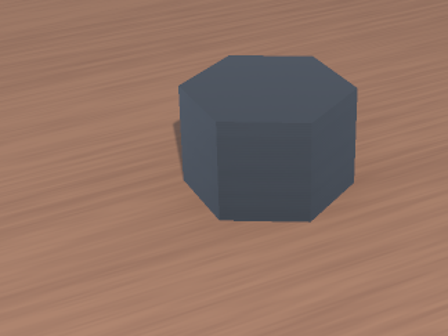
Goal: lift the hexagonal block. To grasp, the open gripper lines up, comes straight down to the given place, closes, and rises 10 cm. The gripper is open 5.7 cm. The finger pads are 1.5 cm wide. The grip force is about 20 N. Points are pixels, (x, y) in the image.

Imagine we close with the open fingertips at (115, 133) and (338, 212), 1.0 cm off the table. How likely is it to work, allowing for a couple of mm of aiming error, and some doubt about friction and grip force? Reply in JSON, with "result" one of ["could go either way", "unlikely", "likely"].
{"result": "could go either way"}
